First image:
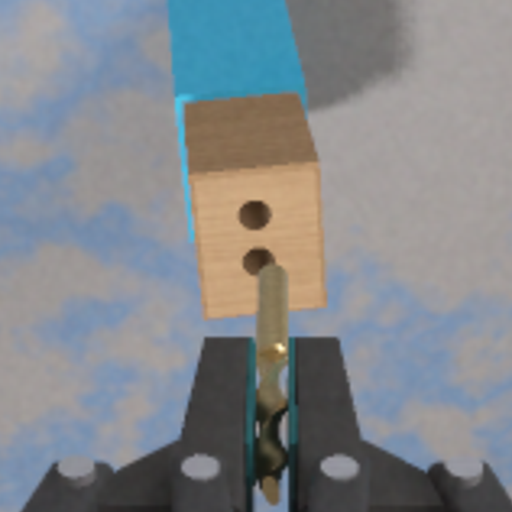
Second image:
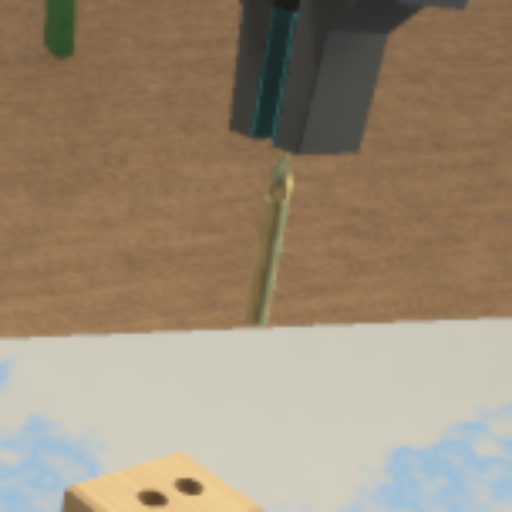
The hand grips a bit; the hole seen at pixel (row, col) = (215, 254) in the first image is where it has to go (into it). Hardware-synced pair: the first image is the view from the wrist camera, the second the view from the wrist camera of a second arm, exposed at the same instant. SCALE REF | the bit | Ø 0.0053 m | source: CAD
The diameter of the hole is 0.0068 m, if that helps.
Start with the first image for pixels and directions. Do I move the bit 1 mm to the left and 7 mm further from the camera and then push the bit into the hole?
Not yet. Tilt the bit's tail end 5° to the right, pivoting on its leading end. Then make that move, and slide it straight in.
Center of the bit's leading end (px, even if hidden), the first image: (273, 276)
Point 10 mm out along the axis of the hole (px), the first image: (258, 238)
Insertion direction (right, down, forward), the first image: [-0.09, -0.54, 0.84]
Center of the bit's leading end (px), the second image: (254, 322)
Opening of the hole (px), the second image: (188, 486)
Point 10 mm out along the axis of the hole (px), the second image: (198, 446)
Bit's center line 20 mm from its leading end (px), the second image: (270, 229)
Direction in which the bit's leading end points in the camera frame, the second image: [-0.15, 0.93, 0.35]
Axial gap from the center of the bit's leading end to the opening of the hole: 38 mm
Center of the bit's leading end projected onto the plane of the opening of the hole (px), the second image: (213, 480)
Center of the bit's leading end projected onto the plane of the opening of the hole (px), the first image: (255, 183)
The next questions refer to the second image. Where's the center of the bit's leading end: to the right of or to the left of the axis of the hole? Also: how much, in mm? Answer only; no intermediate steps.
5 mm right
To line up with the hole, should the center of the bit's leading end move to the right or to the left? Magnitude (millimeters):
5 mm left
